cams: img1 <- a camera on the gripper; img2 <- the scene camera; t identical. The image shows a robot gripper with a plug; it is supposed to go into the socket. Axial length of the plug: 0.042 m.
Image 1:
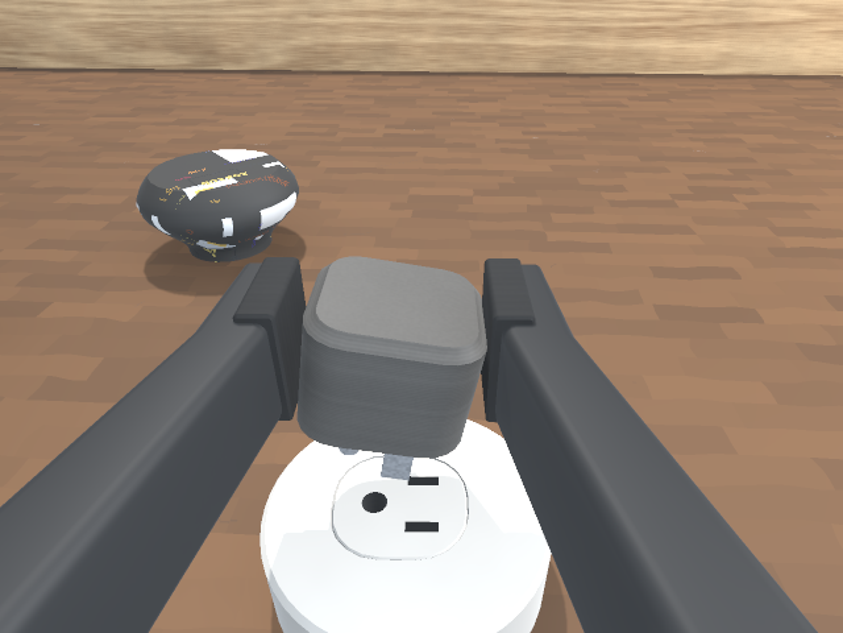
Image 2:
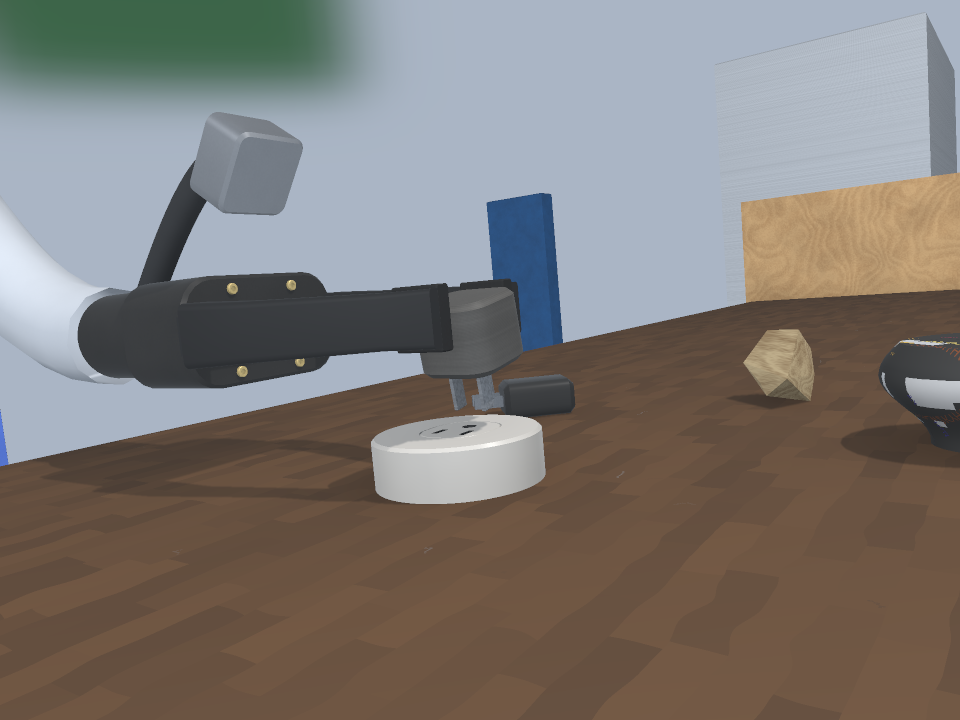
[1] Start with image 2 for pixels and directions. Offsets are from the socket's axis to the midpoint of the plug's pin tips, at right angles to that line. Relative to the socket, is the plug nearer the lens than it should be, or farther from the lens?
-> Farther
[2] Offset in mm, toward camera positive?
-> -1.0 mm
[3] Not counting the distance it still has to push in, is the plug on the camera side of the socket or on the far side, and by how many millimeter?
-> On the far side, 1.0 mm.
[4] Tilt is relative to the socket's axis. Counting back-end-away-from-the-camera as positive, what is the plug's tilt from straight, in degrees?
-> -8 degrees
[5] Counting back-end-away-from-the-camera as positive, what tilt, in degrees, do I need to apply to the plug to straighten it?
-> 8 degrees
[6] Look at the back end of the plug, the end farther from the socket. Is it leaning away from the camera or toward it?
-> Toward it
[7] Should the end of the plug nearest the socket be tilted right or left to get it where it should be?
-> left
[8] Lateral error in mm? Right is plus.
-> 9.0 mm
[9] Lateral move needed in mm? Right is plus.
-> -9.0 mm
